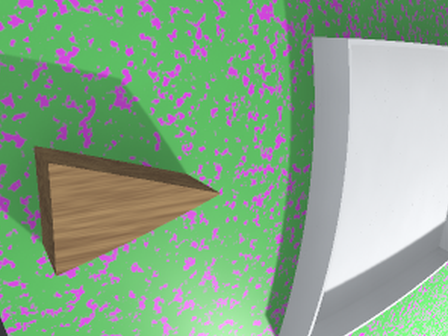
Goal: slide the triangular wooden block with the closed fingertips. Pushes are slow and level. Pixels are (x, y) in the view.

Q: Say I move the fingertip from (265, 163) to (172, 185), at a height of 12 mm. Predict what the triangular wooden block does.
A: It slides along with almost no turn.
